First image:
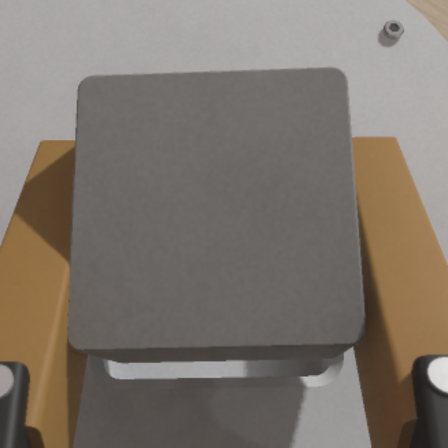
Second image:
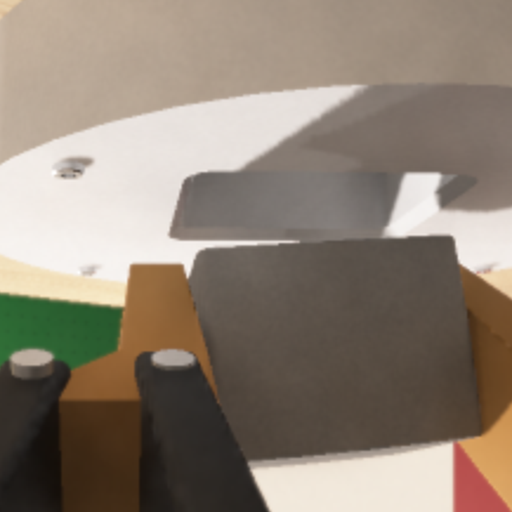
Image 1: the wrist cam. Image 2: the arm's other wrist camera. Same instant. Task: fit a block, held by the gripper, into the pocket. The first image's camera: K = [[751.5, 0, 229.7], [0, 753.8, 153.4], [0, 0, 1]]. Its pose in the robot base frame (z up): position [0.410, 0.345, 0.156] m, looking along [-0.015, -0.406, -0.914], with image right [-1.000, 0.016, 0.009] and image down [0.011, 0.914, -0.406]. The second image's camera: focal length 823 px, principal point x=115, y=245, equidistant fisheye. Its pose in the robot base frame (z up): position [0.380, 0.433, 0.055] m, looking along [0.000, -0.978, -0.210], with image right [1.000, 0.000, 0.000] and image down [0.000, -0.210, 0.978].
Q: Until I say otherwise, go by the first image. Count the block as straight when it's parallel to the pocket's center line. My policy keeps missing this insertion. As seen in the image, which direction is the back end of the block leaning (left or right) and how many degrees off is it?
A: Left, 3 degrees
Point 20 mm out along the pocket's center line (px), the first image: x=215, y=227
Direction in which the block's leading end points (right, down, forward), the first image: [0.04, 0.31, 0.95]
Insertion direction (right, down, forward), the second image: [0.00, -0.98, 0.21]
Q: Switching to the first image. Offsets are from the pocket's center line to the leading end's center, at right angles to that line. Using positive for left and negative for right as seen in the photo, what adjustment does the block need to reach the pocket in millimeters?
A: +1.4 mm
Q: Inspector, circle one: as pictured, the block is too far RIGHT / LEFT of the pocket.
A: Right
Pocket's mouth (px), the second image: x=309, y=212
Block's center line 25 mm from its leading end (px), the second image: x=321, y=434
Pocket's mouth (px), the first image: x=216, y=262
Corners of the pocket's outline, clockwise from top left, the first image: x=112, y=163, x=318, y=160, x=333, y=374, x=100, y=377
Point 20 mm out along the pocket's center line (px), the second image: x=315, y=335
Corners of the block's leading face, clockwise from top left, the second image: x=196, y=247, x=458, y=233, x=380, y=298, x=177, y=311
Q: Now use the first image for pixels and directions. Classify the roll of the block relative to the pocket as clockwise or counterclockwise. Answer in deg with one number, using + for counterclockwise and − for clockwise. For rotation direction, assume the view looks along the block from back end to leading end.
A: 0
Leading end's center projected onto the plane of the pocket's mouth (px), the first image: x=224, y=261
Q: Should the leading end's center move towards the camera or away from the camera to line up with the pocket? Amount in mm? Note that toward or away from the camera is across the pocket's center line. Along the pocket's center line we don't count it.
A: Towards, 0.1 mm
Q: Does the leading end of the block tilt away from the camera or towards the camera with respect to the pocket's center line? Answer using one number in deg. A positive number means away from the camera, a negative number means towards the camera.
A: 6
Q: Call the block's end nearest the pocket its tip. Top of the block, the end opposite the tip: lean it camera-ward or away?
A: Away
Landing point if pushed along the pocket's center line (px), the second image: x=301, y=212
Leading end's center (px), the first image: x=224, y=244
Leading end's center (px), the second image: x=304, y=277
